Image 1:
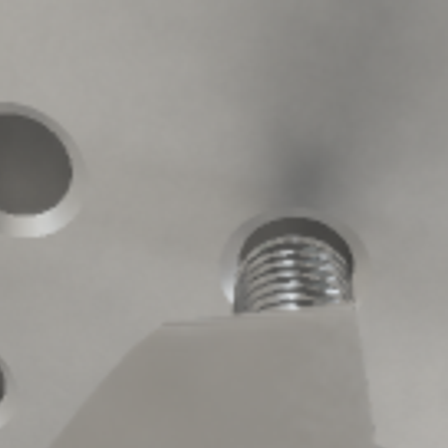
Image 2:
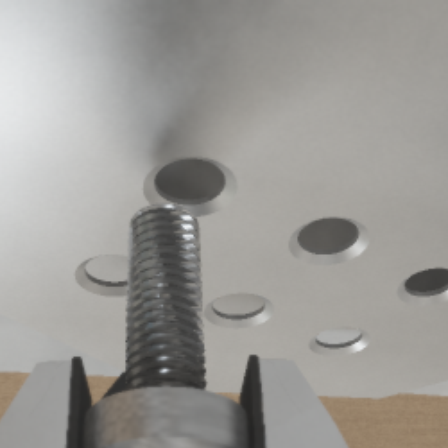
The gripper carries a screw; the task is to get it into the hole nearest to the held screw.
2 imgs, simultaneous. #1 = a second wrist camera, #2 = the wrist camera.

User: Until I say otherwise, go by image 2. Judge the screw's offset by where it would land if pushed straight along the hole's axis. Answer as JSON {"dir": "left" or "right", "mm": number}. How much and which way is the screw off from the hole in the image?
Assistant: {"dir": "left", "mm": 4.7}
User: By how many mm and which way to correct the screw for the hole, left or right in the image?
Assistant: 4.7 mm right
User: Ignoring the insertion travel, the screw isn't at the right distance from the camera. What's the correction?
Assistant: Move it farther from the camera.
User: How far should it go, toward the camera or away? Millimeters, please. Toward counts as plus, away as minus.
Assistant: -1.2 mm
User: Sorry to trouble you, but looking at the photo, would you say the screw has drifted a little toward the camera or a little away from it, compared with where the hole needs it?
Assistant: toward
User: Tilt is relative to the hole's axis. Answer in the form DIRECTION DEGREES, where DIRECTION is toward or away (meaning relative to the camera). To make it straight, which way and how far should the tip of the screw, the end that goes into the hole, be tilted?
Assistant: toward 3
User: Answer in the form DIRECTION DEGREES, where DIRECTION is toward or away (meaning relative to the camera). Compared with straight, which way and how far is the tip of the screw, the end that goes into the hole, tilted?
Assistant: away 3
